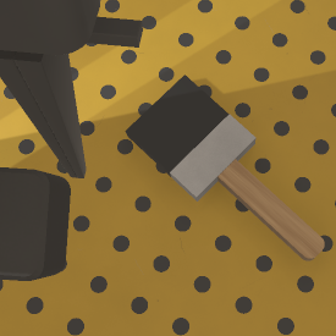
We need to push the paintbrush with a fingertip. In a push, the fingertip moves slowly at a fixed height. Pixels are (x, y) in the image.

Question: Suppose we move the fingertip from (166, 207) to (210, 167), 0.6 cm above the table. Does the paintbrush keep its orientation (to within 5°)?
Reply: Yes.
